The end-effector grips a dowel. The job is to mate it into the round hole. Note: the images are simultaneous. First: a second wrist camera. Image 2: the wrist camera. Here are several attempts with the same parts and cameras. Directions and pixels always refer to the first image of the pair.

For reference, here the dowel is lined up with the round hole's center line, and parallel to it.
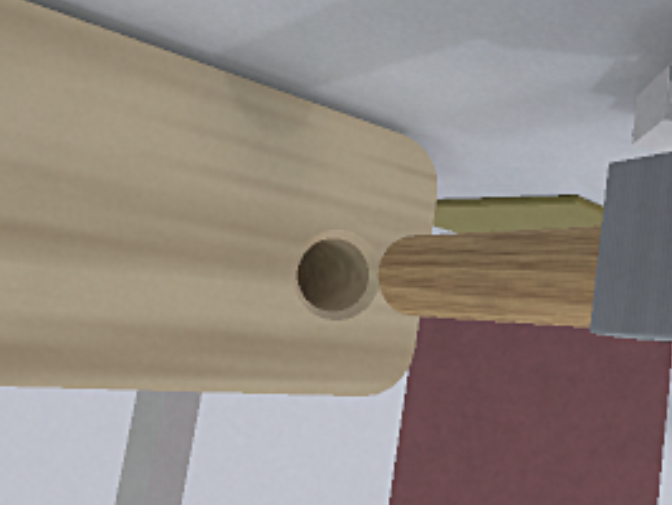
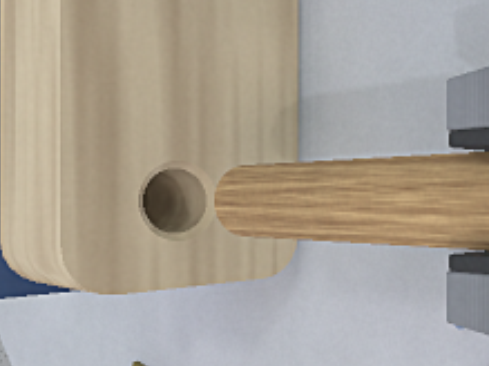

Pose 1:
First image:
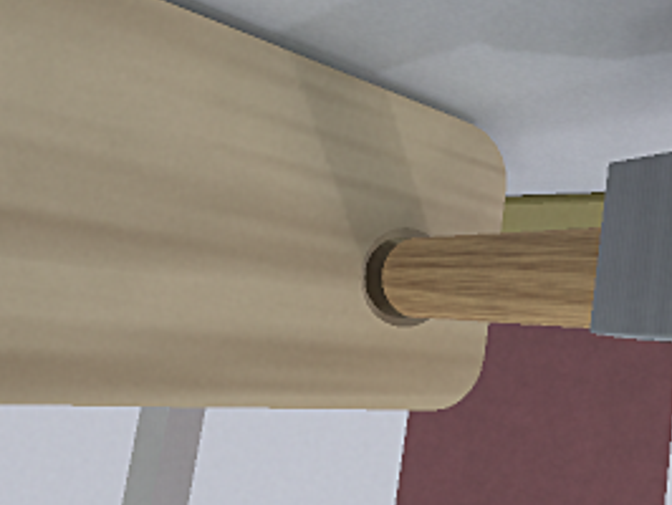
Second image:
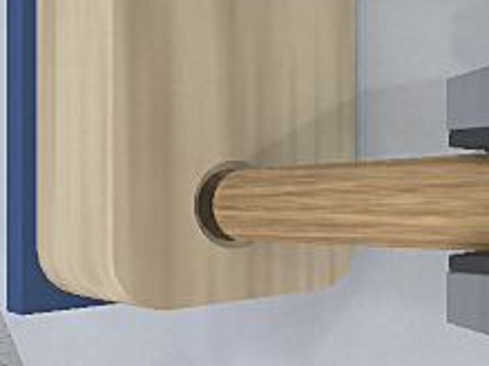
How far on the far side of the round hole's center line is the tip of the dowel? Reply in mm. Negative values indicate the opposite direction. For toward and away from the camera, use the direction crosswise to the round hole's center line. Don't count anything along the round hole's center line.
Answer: 0
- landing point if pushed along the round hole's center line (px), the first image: [407, 277]

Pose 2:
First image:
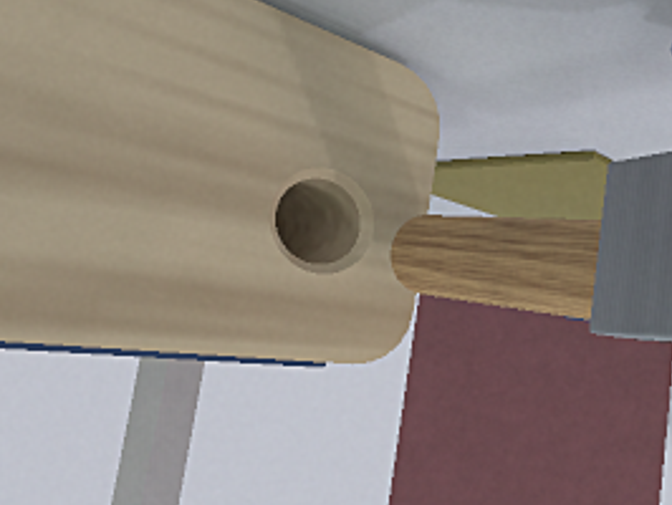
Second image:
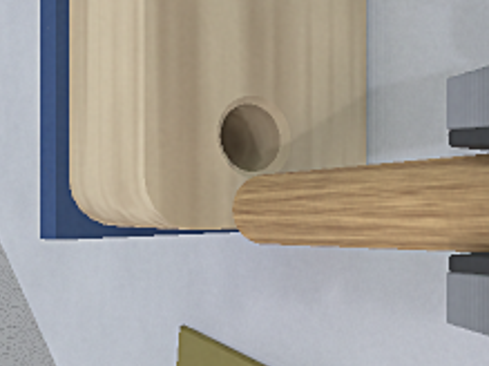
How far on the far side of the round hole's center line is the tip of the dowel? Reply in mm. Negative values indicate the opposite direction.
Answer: 12
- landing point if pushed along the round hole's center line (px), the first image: [402, 254]

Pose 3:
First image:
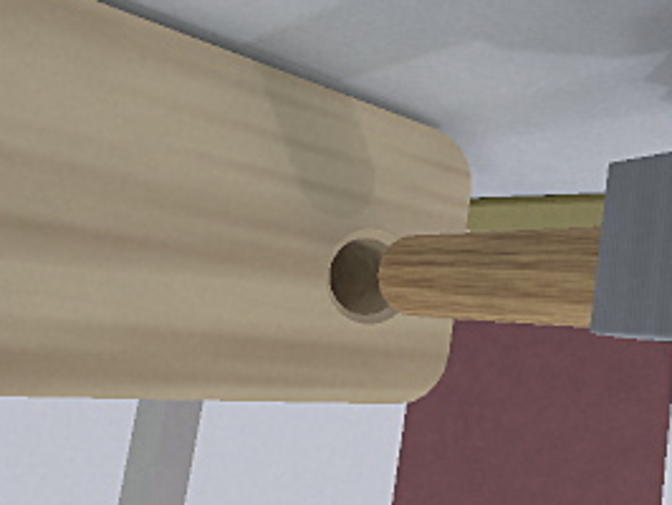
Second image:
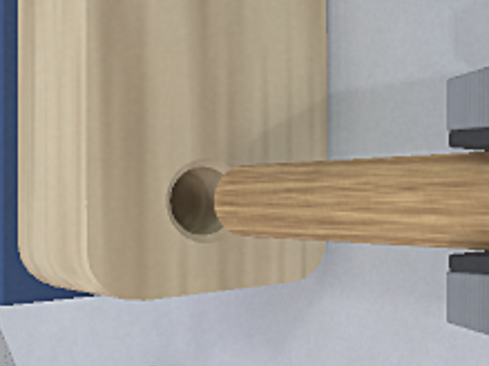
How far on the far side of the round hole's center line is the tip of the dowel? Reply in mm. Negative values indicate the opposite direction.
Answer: 0
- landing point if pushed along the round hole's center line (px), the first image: [372, 275]

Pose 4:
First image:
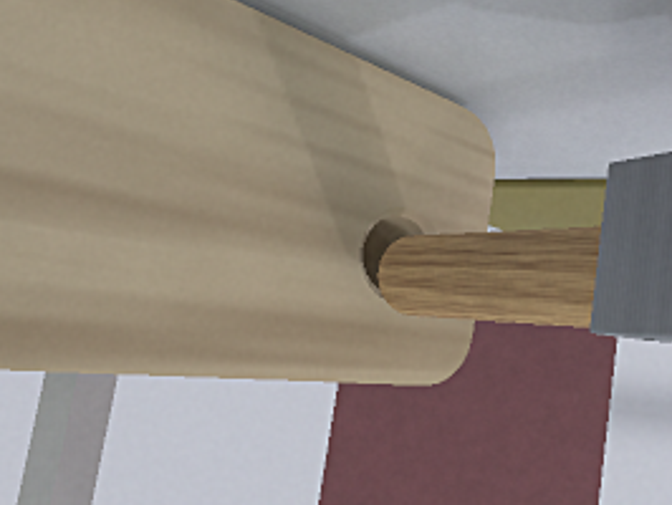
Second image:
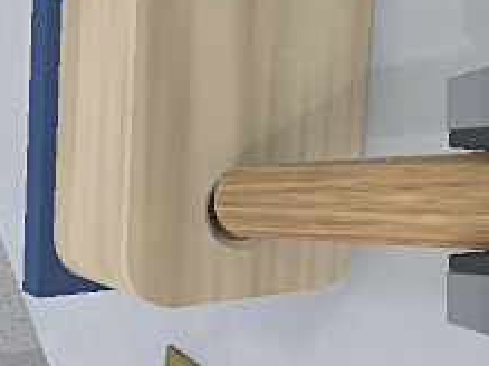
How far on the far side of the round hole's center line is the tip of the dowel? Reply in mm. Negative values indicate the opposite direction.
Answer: -2
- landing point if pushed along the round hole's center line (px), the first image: [391, 274]

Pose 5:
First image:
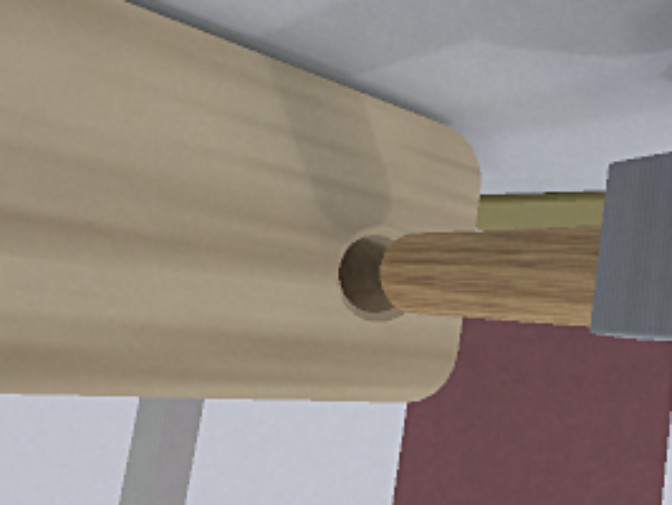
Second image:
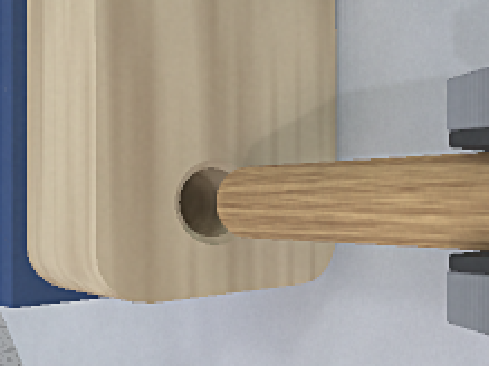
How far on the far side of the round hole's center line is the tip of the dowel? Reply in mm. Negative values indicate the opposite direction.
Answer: 0
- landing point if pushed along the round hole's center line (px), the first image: [381, 273]
